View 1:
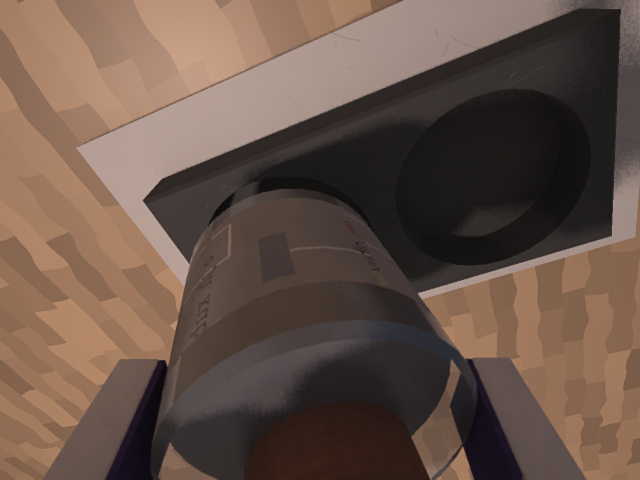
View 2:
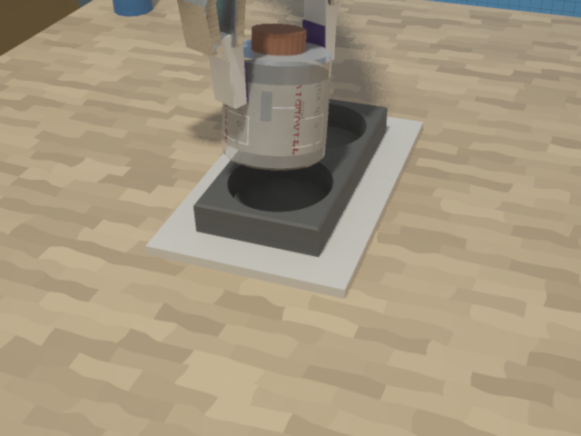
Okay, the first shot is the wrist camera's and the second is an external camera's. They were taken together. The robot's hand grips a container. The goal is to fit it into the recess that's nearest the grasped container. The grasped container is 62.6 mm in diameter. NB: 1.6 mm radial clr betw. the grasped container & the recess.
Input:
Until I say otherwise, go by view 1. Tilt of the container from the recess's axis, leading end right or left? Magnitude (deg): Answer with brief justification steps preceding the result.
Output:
Leading end at (288, 275)
50 mm back along its center line: (316, 400)
If it were straight, that would be at (272, 415)
The difference has a component of 41.5 px right
At about 4.57 px/mm, that's 41.5 / 4.57 = 9.1 mm
Its back end leans asin(9.1 / 50) = 10° that way, so its leading end points left
Answer: left, 10°

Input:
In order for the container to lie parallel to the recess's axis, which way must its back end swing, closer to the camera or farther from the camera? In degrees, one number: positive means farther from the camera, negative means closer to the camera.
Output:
6

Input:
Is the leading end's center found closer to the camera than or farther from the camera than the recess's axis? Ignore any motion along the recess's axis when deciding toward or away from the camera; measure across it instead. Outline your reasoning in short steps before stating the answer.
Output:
View 1: leading end at (288, 275), recess at (291, 256)
View 2: leading end at (273, 152), recess at (280, 181)
Let g be the gap along the axis, d the offset away from view 1's camera, and s the offset to the right in view 1
s ≈ -0.5 mm
In view 1 it looks 6.4 mm out along the axis: 0.58 g + 0.82 d = 6.4
In view 2 it looks 17.4 mm out along the axis: 0.84 g - 0.42 d + 0.34 s = 17.4
Solving: g = 18.3 mm, d = -5.2 mm
Answer: closer
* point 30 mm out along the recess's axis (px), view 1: (285, 310)
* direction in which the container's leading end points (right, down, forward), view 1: [-0.21, -0.46, 0.86]
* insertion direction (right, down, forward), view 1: [-0.01, -0.54, 0.84]
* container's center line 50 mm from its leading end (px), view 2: (277, 71)
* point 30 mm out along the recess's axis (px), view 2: (278, 139)
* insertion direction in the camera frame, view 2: [0.02, 0.81, 0.58]
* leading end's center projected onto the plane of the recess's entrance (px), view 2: (274, 178)
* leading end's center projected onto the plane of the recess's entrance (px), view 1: (291, 245)

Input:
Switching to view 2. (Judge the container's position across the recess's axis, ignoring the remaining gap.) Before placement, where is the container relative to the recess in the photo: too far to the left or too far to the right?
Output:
It's too far to the left.

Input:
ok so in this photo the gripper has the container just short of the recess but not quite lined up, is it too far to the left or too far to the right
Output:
too far to the left
